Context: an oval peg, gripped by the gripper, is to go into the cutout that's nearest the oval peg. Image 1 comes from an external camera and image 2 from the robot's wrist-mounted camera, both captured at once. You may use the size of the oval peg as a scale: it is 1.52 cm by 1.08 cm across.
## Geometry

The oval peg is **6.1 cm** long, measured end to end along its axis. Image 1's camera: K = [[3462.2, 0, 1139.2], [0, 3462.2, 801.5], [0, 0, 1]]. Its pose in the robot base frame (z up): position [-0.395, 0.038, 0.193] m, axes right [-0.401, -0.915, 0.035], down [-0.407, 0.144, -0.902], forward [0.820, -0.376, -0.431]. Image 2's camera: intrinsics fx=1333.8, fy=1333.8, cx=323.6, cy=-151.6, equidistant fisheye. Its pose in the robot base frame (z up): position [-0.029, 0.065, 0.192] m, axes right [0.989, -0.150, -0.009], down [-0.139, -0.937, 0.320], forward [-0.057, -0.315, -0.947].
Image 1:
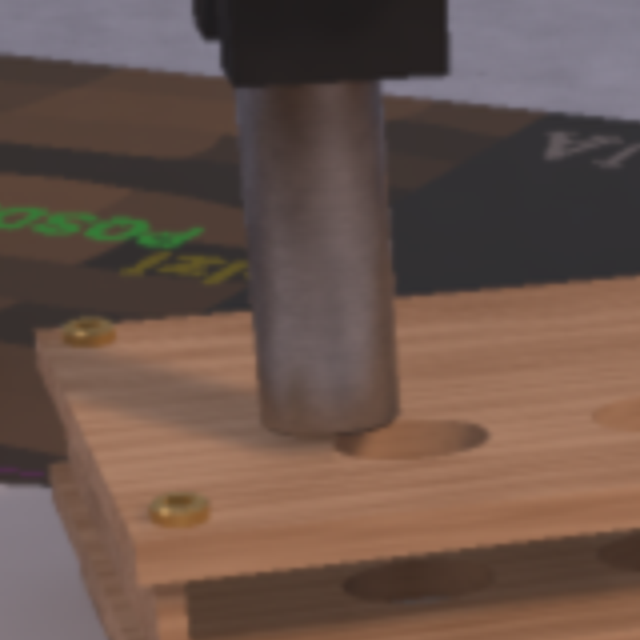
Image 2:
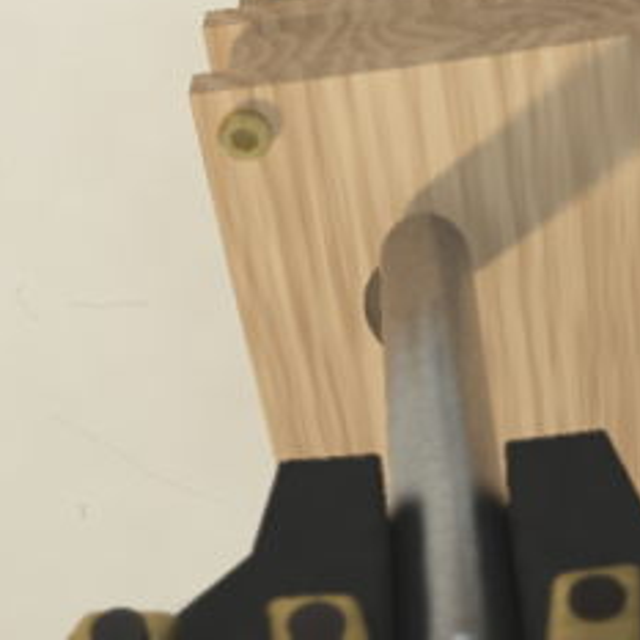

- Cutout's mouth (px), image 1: (412, 439)
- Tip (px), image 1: (331, 422)
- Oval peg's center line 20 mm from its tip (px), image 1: (319, 244)
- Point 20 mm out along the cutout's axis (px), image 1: (401, 263)
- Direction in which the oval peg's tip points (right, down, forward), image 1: [-0.04, 0.90, 0.43]
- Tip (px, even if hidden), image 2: (425, 261)
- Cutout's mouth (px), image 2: (416, 306)
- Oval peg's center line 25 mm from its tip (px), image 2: (438, 404)
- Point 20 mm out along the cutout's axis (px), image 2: (425, 417)
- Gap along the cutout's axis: 2.2 mm
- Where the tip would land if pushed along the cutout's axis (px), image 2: (424, 250)
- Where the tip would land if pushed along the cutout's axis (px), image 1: (332, 442)
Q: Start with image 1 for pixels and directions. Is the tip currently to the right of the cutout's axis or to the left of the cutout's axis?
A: Left
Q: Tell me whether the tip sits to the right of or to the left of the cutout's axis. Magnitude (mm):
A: Left, 8.5 mm
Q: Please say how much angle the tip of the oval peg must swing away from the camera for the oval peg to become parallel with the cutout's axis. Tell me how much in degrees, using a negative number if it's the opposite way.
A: 0
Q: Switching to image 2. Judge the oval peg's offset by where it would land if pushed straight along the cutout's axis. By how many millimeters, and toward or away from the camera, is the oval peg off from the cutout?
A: 8.4 mm toward the camera.
